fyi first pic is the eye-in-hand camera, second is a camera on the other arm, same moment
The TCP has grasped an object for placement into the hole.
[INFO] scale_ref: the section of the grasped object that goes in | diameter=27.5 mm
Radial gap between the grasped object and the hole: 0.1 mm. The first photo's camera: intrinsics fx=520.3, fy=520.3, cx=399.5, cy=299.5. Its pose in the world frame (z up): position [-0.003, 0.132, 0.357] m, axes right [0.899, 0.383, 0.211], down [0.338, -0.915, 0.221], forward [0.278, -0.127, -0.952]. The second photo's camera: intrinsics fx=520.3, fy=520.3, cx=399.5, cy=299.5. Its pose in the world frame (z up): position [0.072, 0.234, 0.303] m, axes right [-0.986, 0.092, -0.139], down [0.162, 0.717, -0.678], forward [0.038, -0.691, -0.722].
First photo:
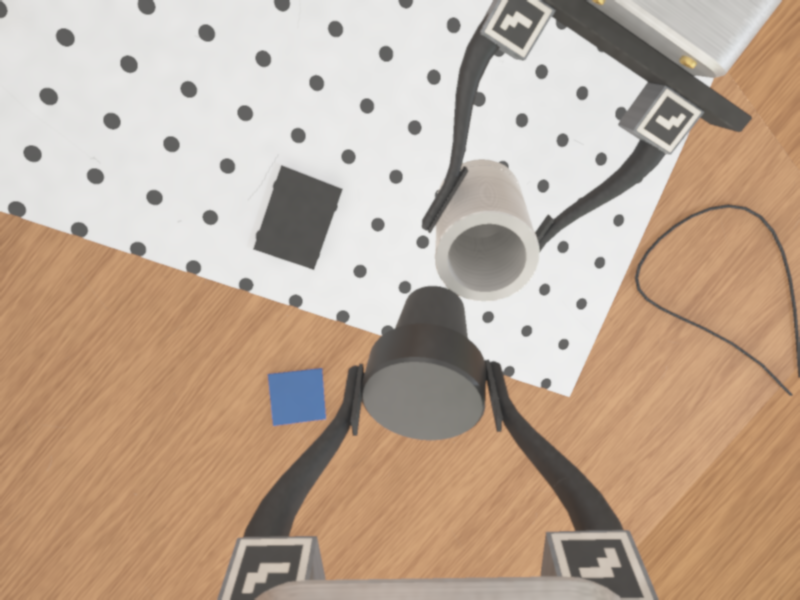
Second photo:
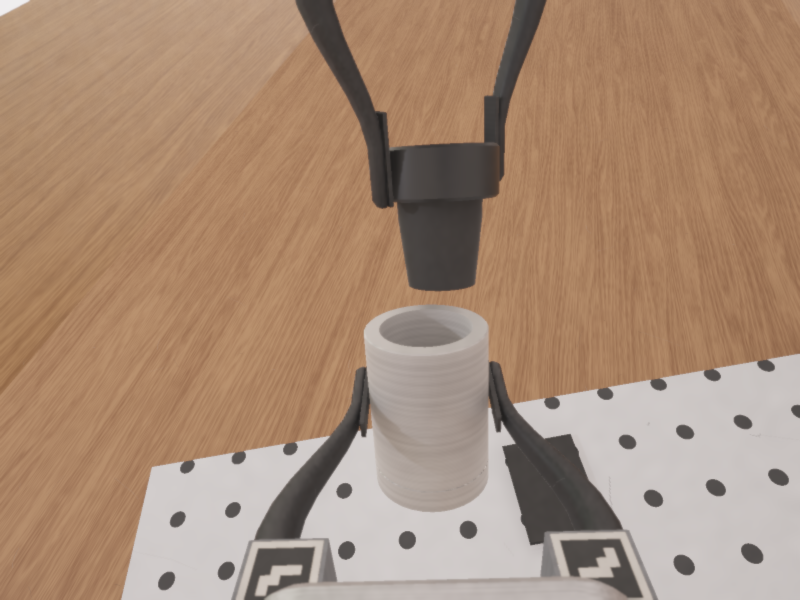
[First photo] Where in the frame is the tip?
(434, 309)

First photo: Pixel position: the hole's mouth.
(486, 259)

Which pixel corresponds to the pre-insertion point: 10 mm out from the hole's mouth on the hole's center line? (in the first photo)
(488, 273)

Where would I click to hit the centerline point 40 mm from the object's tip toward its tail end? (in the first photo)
(423, 392)

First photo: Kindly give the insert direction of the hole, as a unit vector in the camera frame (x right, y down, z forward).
[0.07, -0.56, 0.83]

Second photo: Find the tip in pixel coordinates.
(441, 283)

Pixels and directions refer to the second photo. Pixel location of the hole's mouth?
(425, 326)

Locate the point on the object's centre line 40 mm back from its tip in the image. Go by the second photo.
(438, 161)

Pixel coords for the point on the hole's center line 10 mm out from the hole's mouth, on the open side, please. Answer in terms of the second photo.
(424, 295)

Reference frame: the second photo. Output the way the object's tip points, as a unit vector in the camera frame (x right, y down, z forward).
[0.05, 0.97, 0.24]

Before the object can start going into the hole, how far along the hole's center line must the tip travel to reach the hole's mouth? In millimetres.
4.4 mm

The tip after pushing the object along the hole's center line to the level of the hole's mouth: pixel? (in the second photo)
(442, 295)

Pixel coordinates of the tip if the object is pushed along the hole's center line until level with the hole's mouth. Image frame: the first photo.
(434, 302)

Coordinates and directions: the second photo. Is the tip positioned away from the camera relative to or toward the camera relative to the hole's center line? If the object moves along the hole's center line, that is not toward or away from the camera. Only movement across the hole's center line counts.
Away

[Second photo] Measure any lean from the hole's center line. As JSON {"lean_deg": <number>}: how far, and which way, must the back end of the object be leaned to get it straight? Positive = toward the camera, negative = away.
{"lean_deg": 7}

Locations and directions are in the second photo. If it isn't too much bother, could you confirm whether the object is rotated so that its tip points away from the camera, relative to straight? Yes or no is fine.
No

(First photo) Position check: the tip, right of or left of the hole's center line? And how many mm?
Left, 19.5 mm

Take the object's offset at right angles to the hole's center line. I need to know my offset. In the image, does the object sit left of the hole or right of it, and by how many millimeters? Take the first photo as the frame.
Left of it, 19.5 mm

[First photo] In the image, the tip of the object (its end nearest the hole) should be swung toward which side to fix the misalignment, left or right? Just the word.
left

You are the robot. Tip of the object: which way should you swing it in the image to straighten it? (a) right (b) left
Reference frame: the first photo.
b
